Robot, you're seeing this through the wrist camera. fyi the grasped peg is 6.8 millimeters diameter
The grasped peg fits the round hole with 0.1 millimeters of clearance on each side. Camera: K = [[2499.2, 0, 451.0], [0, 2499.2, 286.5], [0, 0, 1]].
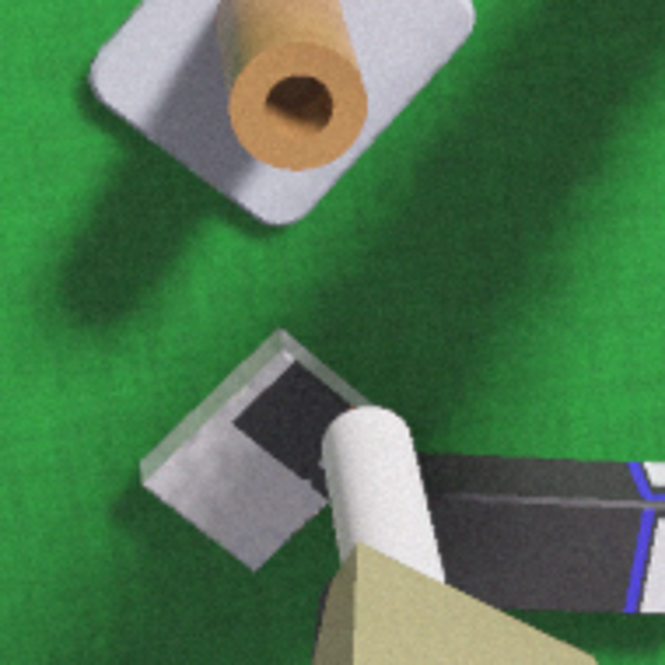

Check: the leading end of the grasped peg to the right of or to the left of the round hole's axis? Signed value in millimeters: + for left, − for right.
0.7
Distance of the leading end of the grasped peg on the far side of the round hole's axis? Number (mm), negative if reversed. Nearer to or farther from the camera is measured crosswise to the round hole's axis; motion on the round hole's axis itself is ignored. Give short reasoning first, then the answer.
Tip at (366, 443), round hole at (299, 107)
Gap along the axis ≈ 70.3 mm
Pushed straight in, it lands at (290, 102)
Its miss has a component of 6.1 px to the near side
Scale that way ≈ 9.23 px/mm
Offset = 6.1 / 9.23 = 0.7 mm
=> -0.7
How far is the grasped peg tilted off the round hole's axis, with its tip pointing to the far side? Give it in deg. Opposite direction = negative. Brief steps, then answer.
If it were straight, the grasped peg would be seen about 30° from end-on
It's seen about 31° from end-on
Its back end leans 31 - 30 = 1° to the far side, so its tip points to the near side
=> -1
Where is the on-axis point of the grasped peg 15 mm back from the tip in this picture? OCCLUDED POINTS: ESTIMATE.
(387, 549)
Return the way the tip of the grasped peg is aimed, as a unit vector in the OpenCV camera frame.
[-0.13, -0.44, 0.89]
